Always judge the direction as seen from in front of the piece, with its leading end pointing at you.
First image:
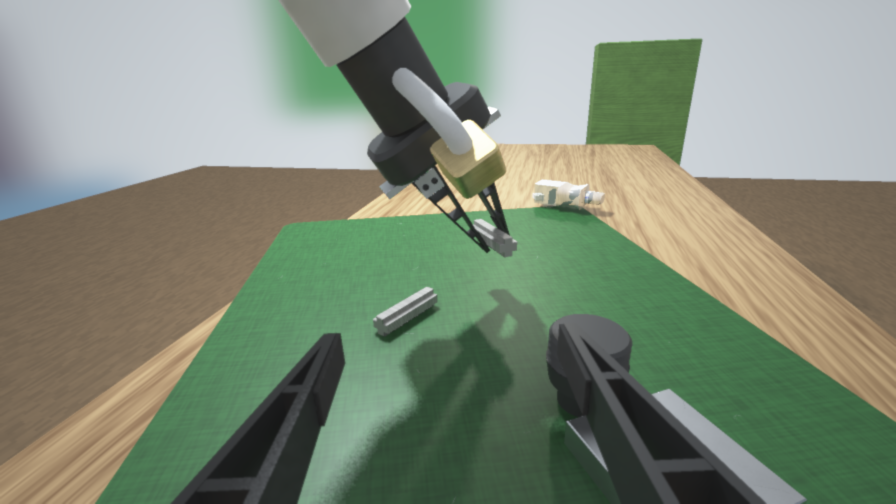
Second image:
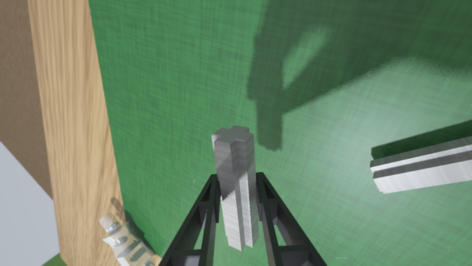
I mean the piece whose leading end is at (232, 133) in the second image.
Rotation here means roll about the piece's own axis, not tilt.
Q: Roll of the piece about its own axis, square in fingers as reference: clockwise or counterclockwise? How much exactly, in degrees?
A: Clockwise, 31°
